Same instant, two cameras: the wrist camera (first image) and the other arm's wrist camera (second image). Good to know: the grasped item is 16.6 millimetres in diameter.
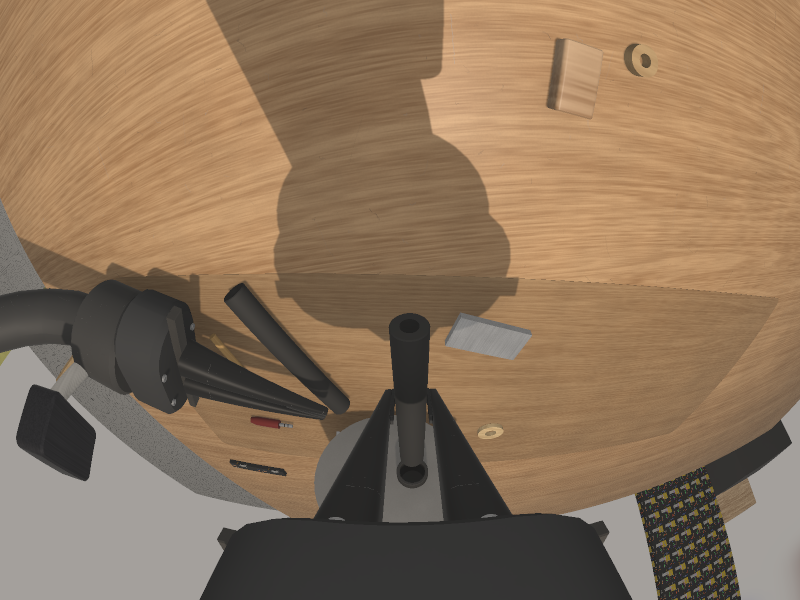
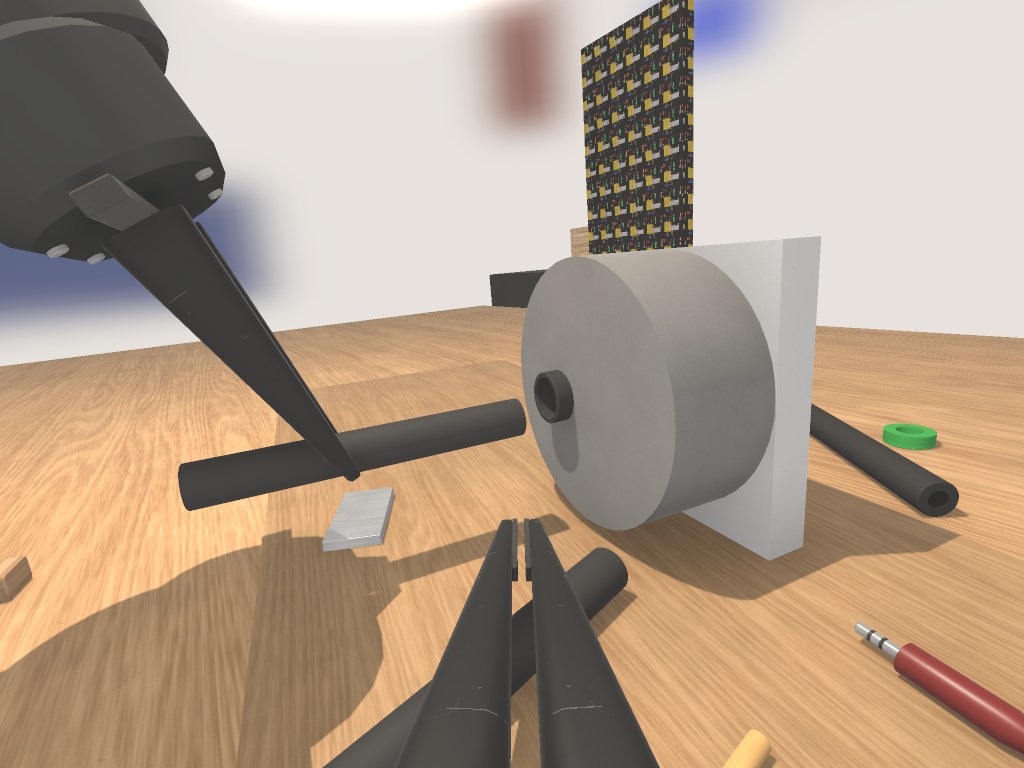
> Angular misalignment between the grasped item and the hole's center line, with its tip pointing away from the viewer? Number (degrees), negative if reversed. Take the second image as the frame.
0
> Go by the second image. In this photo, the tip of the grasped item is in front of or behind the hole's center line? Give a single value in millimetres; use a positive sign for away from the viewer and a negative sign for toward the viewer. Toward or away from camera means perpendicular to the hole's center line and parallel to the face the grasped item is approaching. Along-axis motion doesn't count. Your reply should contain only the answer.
1.6
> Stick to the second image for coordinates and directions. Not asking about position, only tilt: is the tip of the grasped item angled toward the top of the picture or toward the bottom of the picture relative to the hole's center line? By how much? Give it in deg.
0 degrees
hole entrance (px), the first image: [412, 470]
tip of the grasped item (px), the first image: [411, 456]
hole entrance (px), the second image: [545, 398]
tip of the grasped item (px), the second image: [517, 416]
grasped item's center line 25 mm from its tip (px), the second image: [464, 428]
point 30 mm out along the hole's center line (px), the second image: [483, 410]
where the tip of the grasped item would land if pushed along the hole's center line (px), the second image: [546, 410]
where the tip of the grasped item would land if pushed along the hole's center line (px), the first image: [412, 463]
